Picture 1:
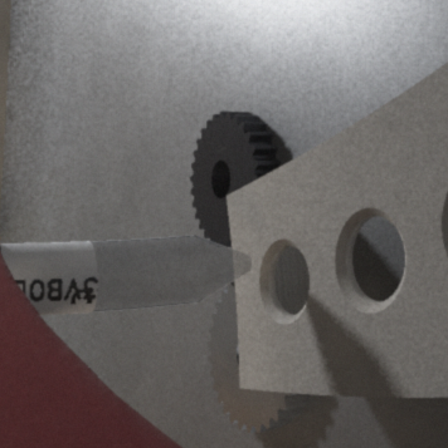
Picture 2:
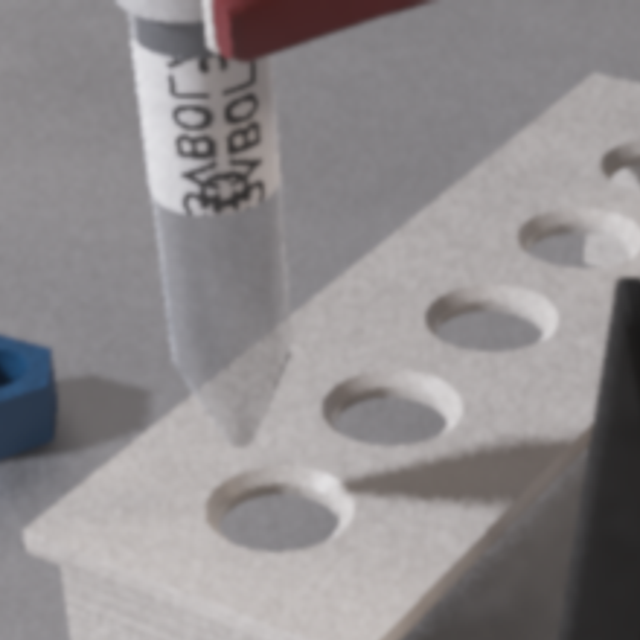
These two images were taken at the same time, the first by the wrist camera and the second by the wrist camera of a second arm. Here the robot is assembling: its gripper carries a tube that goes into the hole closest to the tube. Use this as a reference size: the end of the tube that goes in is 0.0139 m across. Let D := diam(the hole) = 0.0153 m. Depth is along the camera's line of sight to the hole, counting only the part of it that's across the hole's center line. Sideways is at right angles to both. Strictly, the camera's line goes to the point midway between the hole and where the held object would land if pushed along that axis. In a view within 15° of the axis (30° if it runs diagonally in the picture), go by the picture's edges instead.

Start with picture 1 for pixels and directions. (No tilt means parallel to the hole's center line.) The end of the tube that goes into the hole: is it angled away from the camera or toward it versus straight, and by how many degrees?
Toward the camera, 5°
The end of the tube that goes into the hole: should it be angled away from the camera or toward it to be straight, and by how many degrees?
Away from the camera, 5°
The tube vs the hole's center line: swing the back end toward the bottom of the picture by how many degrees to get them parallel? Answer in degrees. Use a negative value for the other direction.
-1
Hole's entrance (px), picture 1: [283, 281]
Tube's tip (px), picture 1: [248, 263]
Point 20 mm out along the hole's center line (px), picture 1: [203, 291]
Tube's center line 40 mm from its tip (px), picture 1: [59, 278]
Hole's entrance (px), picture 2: [279, 507]
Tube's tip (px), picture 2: [241, 439]
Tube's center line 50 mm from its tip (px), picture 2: [201, 36]
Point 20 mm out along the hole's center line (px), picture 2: [273, 363]
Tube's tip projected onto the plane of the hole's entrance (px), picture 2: [244, 497]
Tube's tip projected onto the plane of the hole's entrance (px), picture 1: [279, 259]
